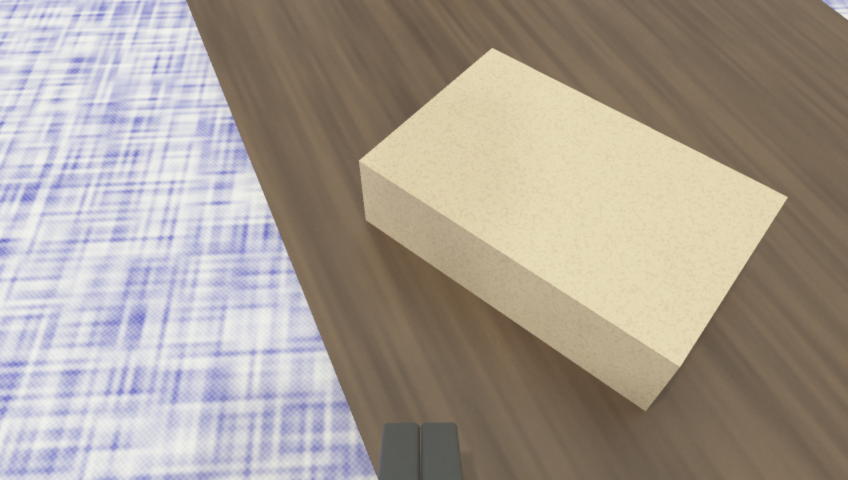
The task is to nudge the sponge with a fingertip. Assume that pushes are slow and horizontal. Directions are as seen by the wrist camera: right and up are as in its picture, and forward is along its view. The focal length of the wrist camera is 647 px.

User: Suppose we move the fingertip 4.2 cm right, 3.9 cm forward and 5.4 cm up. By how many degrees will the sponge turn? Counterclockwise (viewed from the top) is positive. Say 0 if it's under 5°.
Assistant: 17

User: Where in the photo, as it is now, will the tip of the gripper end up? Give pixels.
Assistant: (579, 212)

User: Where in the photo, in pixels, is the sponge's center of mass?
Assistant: (560, 209)

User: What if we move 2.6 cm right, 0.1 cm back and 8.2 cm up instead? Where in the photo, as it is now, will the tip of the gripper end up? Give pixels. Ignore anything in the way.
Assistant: (548, 69)

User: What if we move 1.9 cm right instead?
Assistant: (510, 463)

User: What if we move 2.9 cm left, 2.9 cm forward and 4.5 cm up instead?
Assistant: (305, 245)
